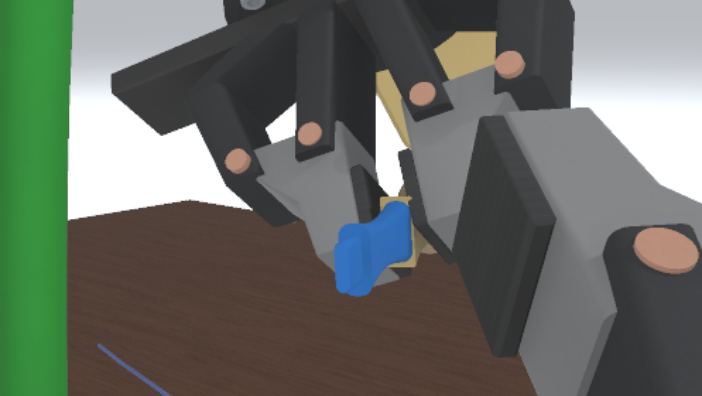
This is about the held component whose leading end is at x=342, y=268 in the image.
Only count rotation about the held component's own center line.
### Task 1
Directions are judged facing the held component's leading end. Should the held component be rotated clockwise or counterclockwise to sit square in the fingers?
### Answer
counterclockwise

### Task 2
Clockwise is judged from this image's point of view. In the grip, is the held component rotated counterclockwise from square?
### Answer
no
